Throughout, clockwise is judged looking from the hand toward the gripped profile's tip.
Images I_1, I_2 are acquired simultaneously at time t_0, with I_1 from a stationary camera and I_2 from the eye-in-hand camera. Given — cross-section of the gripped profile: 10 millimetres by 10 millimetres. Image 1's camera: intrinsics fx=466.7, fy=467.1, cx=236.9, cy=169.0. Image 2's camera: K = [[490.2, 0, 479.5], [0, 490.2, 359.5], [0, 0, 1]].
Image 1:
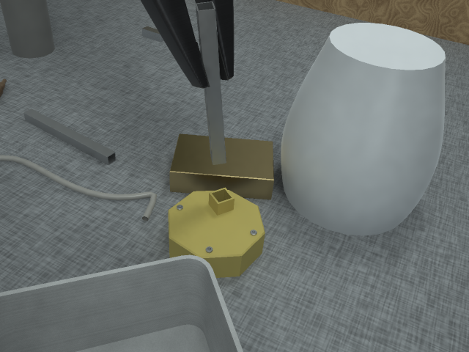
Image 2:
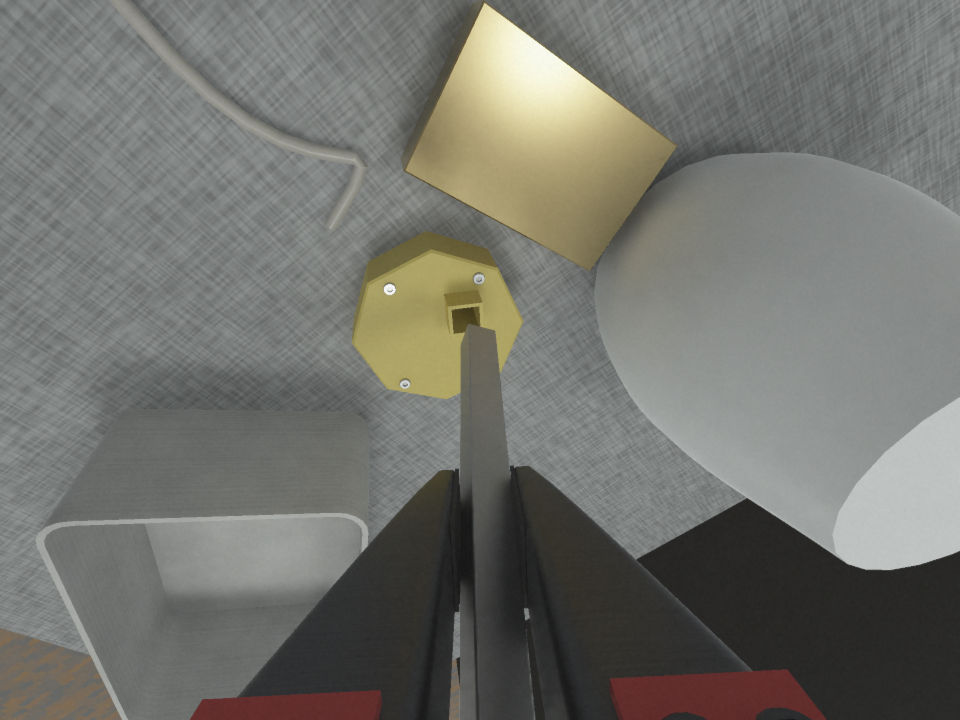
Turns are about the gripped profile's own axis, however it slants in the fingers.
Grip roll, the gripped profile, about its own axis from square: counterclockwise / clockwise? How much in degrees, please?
20° clockwise
